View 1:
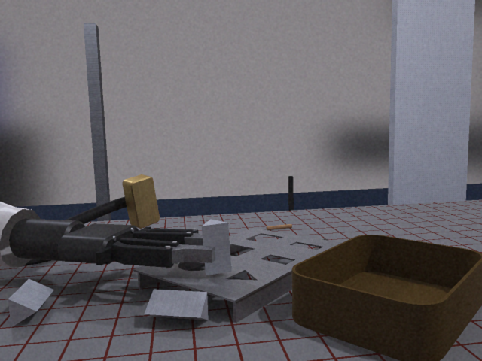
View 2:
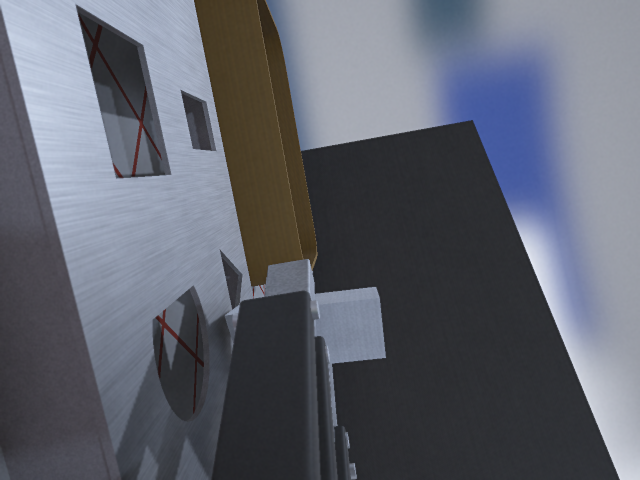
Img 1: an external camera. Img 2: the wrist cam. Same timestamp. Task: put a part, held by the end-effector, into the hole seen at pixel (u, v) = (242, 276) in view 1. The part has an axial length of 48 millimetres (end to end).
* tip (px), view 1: (217, 270)
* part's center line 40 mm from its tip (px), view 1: (214, 230)
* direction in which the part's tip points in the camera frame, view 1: [0.07, 0.99, 0.16]
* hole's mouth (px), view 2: (233, 284)
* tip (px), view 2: (237, 329)
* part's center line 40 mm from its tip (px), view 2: (356, 316)
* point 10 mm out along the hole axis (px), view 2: (259, 280)
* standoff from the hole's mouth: 4 mm
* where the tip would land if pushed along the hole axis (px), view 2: (225, 331)
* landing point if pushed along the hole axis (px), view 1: (217, 274)
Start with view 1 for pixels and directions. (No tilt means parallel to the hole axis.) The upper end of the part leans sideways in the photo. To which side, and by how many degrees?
Left, 2°
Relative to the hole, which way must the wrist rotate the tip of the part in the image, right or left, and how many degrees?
Left, 2 degrees
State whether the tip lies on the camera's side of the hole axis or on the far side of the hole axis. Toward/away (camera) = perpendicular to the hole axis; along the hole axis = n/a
far side
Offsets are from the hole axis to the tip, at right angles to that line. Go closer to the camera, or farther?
Closer.
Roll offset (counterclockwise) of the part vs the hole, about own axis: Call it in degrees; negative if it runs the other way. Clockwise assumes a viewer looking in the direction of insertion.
23
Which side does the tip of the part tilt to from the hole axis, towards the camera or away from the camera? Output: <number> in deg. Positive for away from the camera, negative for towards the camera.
1
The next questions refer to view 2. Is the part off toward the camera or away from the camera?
toward the camera
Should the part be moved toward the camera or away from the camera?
away from the camera
